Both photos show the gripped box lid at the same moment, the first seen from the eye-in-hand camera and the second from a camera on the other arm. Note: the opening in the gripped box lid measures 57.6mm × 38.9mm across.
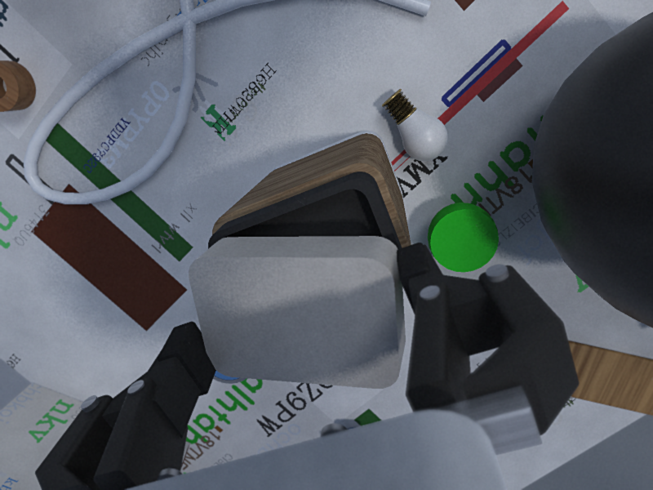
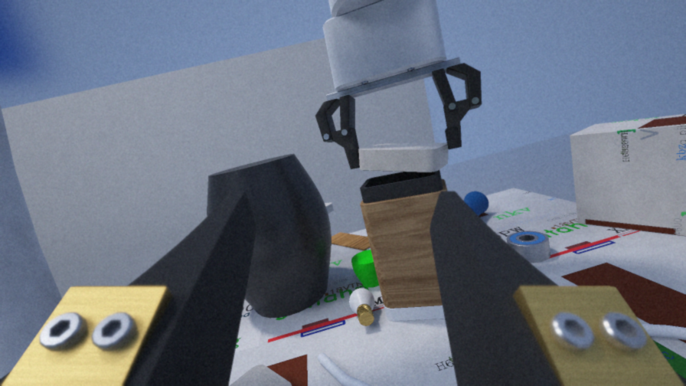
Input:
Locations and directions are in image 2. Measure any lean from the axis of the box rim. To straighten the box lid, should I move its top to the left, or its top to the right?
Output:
Top to the left

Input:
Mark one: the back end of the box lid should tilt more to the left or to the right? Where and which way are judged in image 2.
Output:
left

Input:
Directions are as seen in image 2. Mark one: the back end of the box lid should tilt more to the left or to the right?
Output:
left

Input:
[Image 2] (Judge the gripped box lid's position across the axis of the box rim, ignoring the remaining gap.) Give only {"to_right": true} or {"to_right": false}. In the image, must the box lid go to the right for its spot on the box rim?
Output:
{"to_right": false}

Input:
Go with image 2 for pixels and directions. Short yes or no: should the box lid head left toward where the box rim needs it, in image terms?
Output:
Yes

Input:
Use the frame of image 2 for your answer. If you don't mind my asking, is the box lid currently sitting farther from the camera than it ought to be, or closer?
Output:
farther
